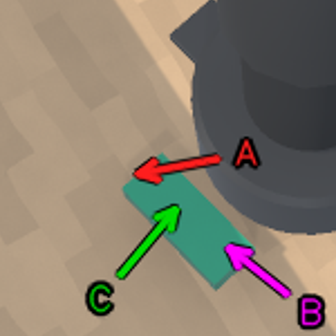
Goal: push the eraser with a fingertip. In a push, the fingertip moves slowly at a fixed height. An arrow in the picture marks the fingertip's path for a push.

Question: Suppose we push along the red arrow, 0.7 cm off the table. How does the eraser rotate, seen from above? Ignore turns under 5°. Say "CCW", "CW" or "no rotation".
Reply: CCW
